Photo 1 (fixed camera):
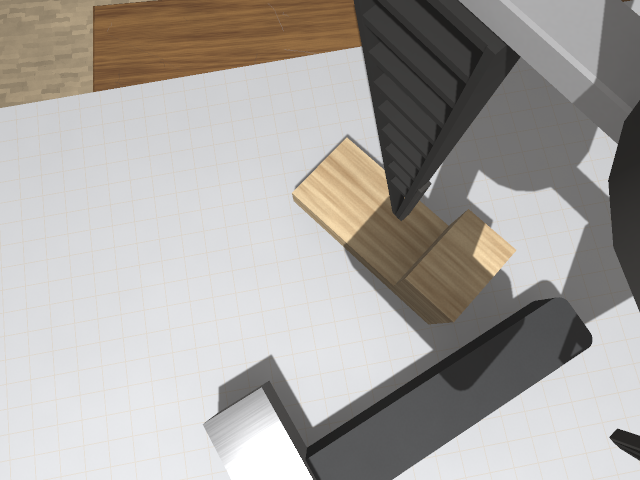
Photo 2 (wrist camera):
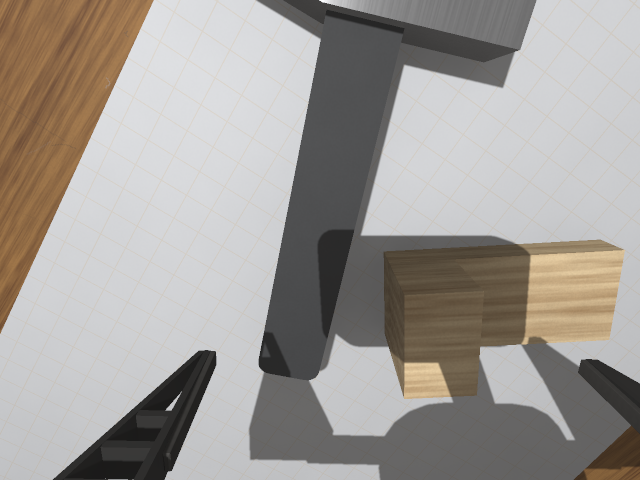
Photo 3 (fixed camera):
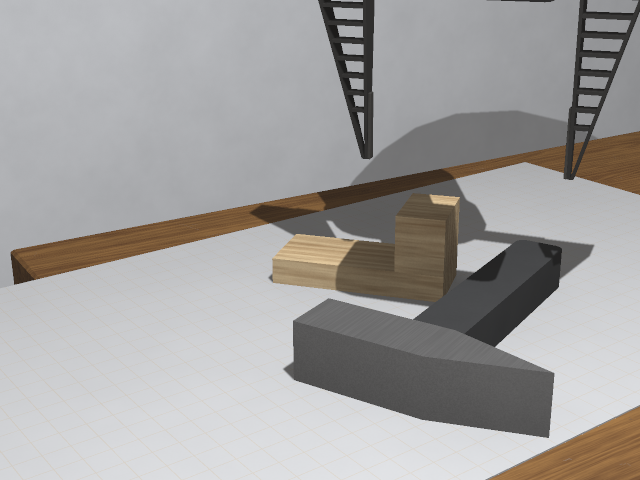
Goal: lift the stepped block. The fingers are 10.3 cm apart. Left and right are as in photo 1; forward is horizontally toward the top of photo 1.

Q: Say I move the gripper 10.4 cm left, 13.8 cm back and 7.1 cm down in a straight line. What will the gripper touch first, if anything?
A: The hammer
